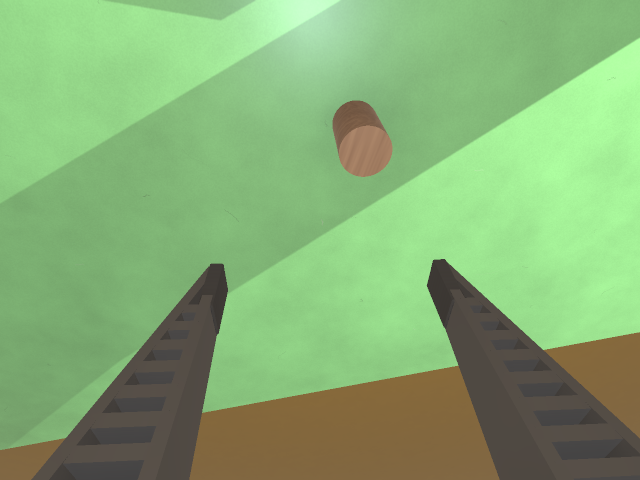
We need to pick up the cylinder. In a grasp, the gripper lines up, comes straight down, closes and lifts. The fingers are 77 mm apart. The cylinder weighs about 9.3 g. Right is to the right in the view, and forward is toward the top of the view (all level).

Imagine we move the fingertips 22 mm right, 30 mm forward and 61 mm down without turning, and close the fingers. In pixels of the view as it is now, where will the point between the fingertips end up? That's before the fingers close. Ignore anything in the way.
(367, 139)

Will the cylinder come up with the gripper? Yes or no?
Yes

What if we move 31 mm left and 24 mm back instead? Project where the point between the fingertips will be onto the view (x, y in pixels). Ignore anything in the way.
(253, 321)

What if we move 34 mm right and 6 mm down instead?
(415, 262)

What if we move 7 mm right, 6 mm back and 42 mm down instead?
(336, 225)

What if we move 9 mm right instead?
(353, 274)

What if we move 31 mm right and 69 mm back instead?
(389, 379)

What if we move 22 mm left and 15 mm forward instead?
(266, 245)

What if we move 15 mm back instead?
(328, 303)

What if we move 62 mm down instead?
(320, 194)
